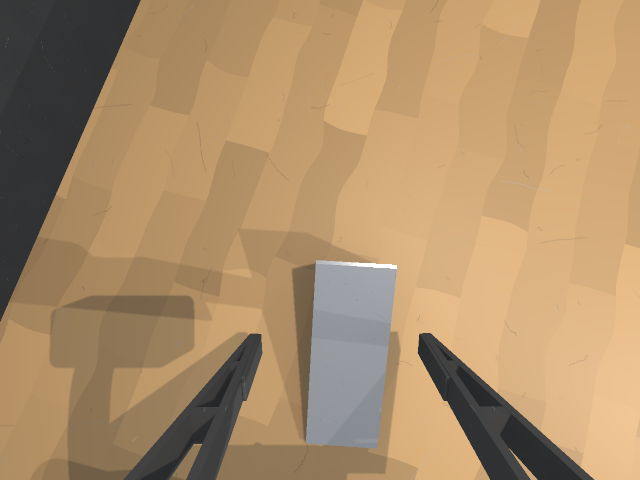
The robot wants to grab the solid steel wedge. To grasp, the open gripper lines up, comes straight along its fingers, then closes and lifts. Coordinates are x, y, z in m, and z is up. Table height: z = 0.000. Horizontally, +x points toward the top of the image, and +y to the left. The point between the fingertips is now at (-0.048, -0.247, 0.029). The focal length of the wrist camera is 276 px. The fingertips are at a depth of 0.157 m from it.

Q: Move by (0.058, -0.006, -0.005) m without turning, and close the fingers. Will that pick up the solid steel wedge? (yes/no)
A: no

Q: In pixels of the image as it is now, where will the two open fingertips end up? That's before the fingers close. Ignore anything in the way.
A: (276, 242) and (421, 241)

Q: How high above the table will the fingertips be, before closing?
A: 0.024 m
